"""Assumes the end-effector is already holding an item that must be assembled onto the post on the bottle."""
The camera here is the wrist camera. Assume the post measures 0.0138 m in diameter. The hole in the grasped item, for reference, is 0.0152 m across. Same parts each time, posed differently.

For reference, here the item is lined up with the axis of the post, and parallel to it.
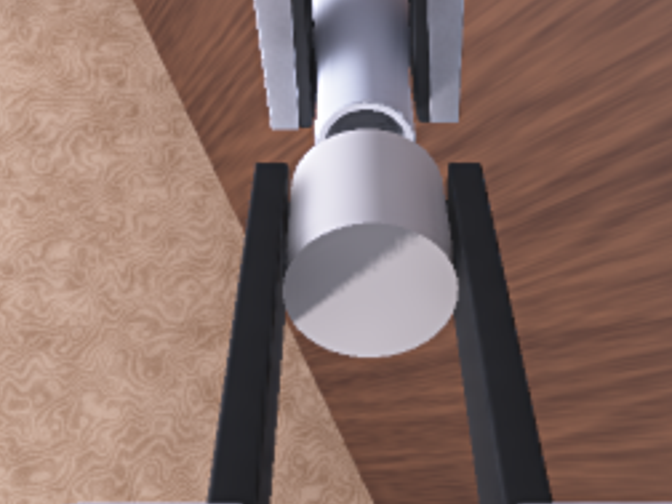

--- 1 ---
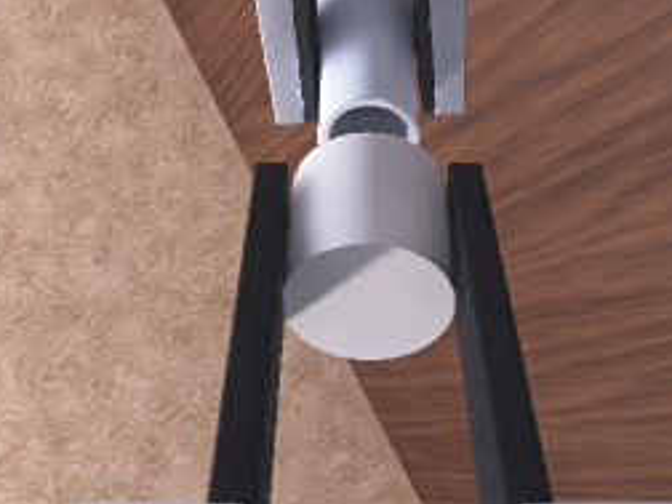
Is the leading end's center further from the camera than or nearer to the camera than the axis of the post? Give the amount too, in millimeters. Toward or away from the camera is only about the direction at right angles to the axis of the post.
0.0 mm
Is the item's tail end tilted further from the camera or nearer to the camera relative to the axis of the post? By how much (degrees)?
Further, 5°
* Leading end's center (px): (369, 189)

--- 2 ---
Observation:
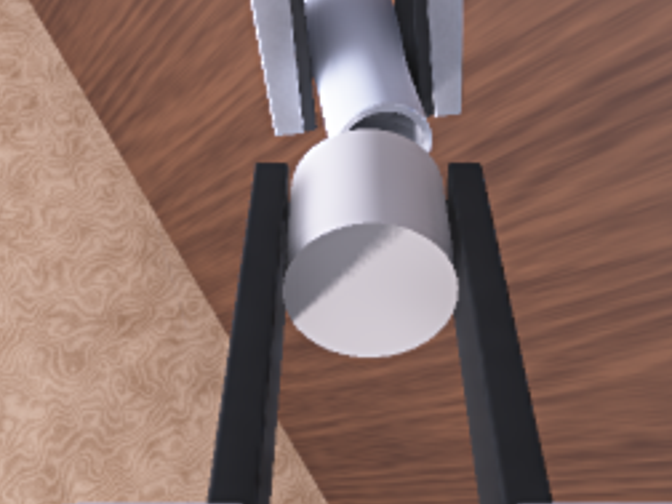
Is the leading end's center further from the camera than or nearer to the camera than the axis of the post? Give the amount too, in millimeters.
Nearer, 0.9 mm
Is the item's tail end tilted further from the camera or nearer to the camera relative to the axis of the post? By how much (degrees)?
Nearer, 4°
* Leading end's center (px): (367, 191)

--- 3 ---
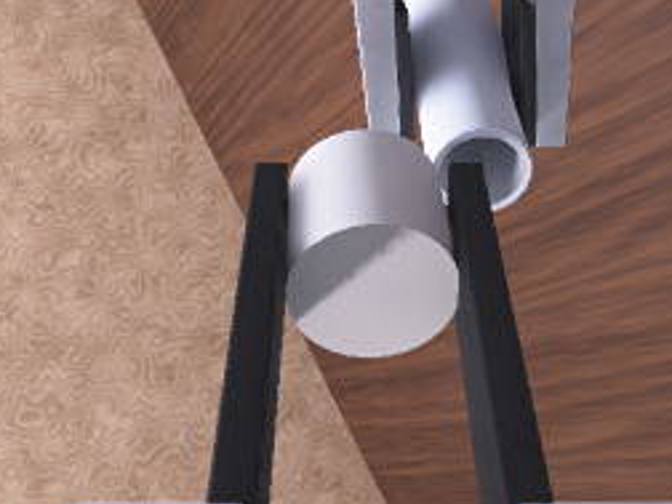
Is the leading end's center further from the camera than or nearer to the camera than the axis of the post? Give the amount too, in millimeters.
Nearer, 3.3 mm
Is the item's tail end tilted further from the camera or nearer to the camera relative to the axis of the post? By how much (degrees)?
0°
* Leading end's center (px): (364, 191)

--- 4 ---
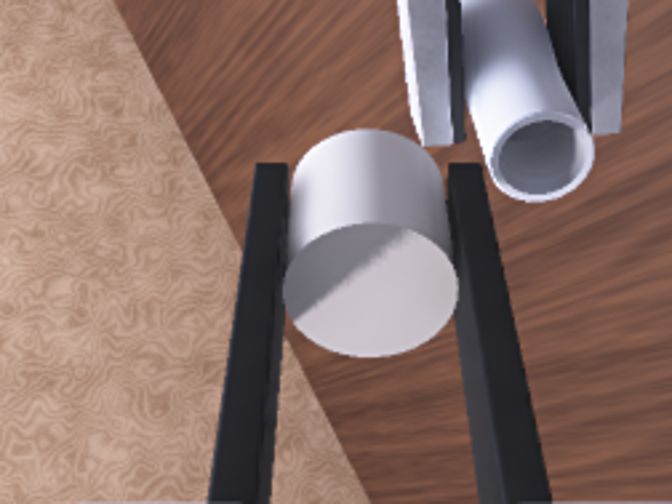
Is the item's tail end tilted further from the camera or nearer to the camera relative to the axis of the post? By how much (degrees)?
Further, 1°
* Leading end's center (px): (367, 191)

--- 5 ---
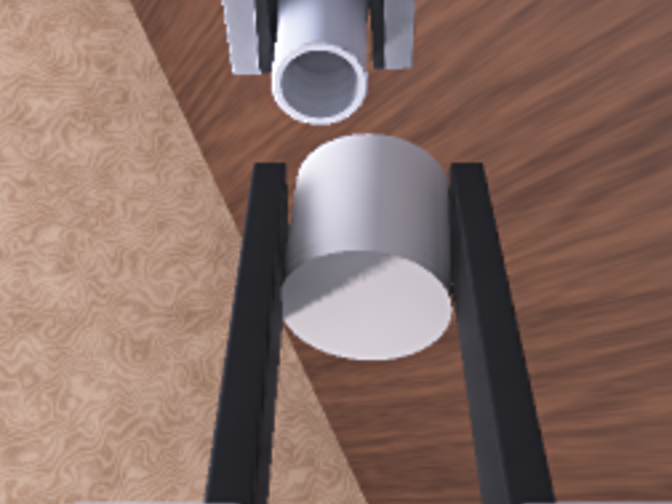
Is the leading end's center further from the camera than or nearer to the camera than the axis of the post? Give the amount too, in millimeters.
Further, 3.7 mm
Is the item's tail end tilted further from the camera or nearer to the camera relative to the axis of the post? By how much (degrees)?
Further, 9°
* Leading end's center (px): (372, 188)

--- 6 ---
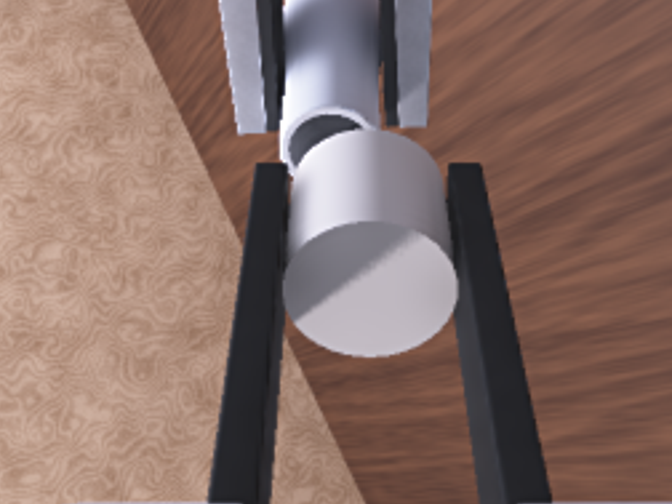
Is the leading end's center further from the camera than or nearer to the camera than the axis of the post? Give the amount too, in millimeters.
Further, 0.4 mm
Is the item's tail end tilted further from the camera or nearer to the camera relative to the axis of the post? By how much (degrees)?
Nearer, 1°
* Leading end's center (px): (367, 192)

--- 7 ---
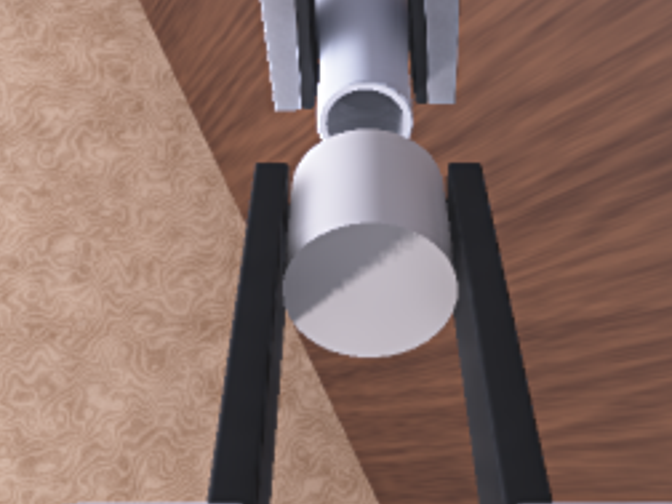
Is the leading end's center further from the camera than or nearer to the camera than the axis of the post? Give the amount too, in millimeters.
Nearer, 0.6 mm
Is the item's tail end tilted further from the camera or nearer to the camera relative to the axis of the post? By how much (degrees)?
0°
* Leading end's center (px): (367, 191)
